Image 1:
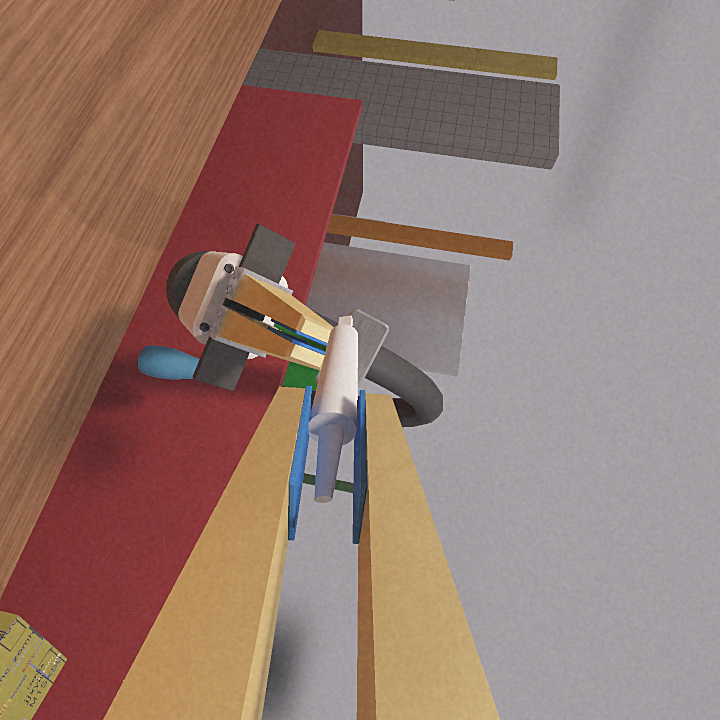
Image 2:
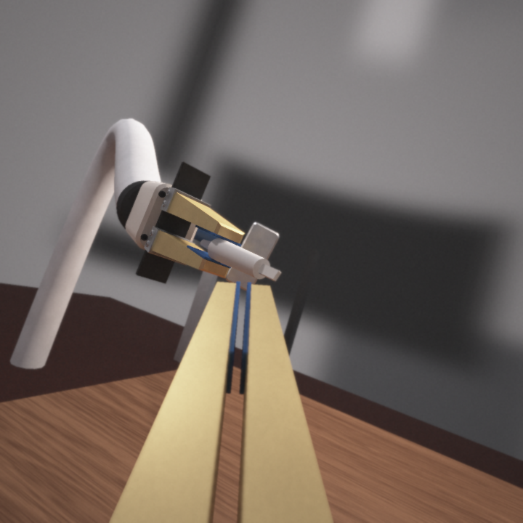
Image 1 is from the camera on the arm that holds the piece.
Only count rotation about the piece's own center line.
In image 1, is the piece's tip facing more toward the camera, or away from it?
Away
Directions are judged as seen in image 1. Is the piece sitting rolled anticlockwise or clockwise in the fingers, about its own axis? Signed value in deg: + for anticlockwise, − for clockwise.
16
